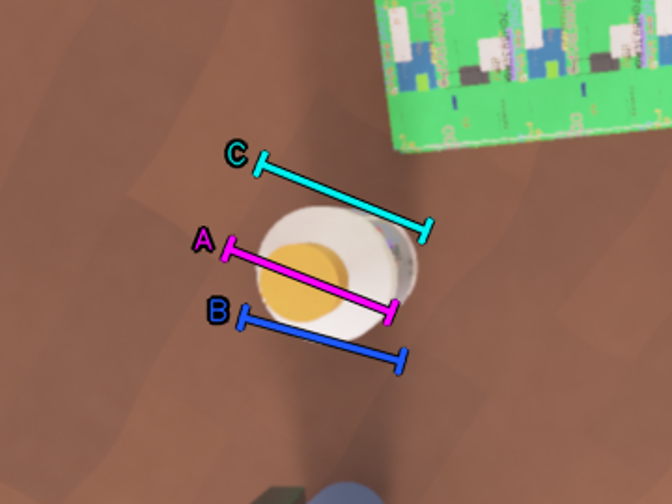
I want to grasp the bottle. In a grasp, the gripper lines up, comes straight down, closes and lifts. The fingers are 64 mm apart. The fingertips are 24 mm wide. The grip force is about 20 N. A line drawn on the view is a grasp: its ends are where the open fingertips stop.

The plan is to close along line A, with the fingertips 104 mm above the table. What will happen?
It's held firmly, and lifts cleanly.
